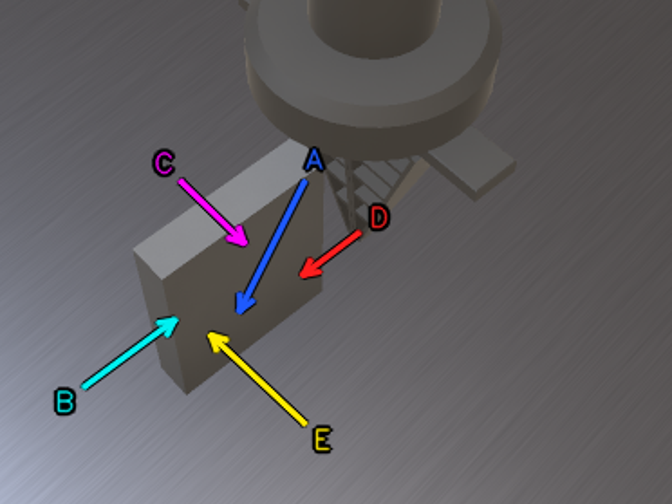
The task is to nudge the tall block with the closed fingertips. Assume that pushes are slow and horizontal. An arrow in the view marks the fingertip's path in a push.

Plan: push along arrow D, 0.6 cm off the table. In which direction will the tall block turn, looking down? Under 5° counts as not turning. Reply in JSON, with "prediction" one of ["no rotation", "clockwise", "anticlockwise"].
{"prediction": "no rotation"}
